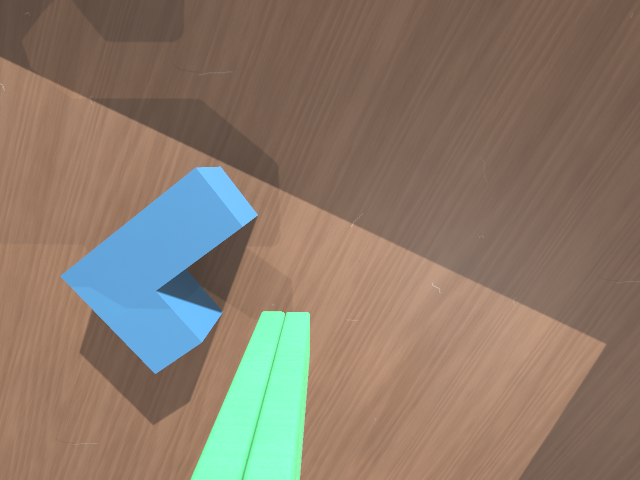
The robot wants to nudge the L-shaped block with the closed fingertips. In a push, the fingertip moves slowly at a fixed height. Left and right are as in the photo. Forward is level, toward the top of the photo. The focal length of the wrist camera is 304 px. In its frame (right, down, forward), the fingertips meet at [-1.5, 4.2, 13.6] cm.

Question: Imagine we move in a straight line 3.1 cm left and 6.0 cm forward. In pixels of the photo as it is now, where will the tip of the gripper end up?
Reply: [204, 198]

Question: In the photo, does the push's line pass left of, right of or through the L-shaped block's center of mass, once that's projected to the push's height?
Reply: Right of it

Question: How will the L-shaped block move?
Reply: It slides, and turns counterclockwise by about 35° (seen from above).
